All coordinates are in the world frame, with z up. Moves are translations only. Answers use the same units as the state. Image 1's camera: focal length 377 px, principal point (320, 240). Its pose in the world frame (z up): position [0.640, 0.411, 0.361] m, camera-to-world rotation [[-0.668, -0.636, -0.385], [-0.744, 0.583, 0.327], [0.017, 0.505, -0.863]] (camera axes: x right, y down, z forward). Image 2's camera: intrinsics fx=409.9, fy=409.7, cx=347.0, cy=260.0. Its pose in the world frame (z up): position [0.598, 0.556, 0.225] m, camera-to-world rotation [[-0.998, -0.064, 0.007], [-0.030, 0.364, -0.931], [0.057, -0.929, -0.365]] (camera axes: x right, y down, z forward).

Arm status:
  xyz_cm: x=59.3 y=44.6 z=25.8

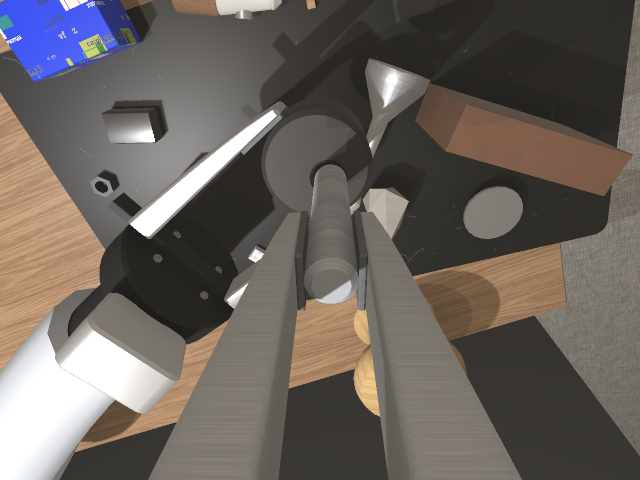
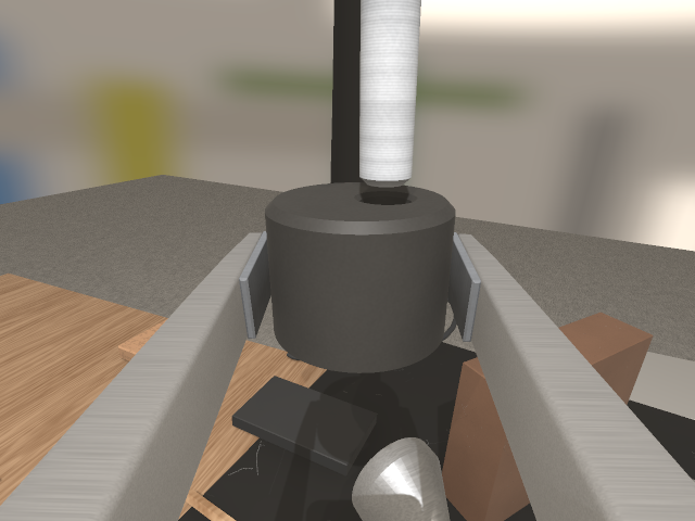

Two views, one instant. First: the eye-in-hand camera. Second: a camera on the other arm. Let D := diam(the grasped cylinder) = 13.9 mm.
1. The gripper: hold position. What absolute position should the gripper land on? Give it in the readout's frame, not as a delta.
x=59.3 y=44.6 z=25.8
